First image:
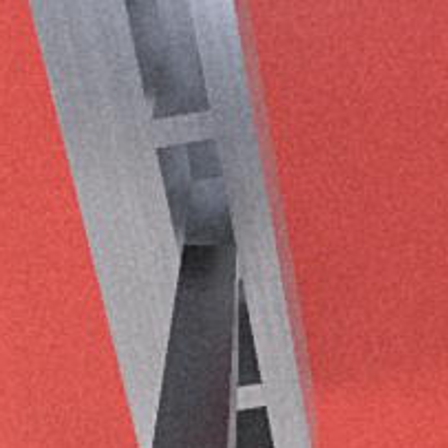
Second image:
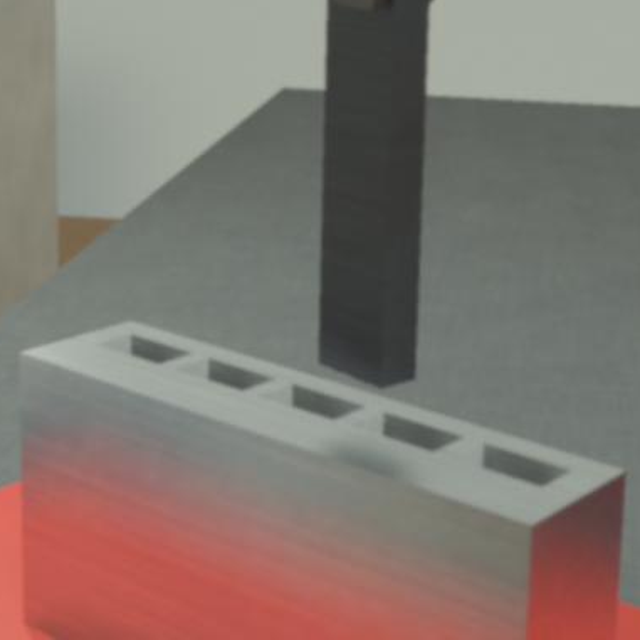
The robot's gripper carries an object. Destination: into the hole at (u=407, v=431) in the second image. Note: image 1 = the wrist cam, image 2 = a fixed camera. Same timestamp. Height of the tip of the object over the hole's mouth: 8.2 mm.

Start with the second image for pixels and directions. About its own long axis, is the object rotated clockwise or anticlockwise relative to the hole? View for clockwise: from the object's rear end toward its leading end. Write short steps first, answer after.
Across its leading end, its midline runs from (348, 377) to (383, 368)
Matched to the hole, that would run from (351, 378) to (380, 367)
So it's rolled about 10° clockwise
=> clockwise
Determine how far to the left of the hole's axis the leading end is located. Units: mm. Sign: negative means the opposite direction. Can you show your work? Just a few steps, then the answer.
Leading end at (366, 372), hole at (407, 431)
Gap along the axis ≈ 8.2 mm
Pushed straight in, it lands at (364, 417)
Its miss has a component of 43.1 px to the left
Scale that way ≈ 5.89 px/mm
Offset = 43.1 / 5.89 = 7.3 mm
=> 7.3
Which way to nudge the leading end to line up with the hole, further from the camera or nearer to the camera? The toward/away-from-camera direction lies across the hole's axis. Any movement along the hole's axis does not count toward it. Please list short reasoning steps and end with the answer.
The second image: leading end at (366, 372), hole at (407, 431)
The first image: leading end at (211, 299), hole at (224, 336)
Let g be the gap along the axis, d the offset away from the second image's camera, and s the offset to the right in the second image
s ≈ -7.3 mm
In the second image it looks 9.7 mm out along the axis: 0.93 g + 0.36 d + 0.01 s = 9.7
In the first image it looks -5.2 mm out along the axis: 0.39 g - 0.73 d + 0.56 s = -5.2
Solving: g = 8.2 mm, d = 5.9 mm
=> nearer
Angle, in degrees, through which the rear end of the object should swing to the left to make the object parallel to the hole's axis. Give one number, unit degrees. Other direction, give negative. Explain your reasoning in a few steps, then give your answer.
Leading end at (366, 372)
50 mm back along its center line: (375, 82)
If it were straight, that would be at (375, 82)
The difference has a component of 0.0 px to the left
At about 6.09 px/mm, that's 0.0 / 6.09 = 0.0 mm
Its rear end leans asin(0.0 / 50) = 0° that way
=> 0
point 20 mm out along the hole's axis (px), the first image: (221, 392)
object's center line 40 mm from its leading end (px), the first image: (200, 422)
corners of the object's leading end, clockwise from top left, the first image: (182, 244), (237, 244), (238, 352), (186, 352)
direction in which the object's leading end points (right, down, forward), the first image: [-0.01, -0.51, 0.86]
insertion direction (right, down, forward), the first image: [-0.01, -0.51, 0.86]
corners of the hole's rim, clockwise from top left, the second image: (350, 425), (383, 412), (464, 437), (432, 452)
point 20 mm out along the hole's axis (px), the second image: (411, 317)
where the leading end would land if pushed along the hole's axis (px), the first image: (213, 279)
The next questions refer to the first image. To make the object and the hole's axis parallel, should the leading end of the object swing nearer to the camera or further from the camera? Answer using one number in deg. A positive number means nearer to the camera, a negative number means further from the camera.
0
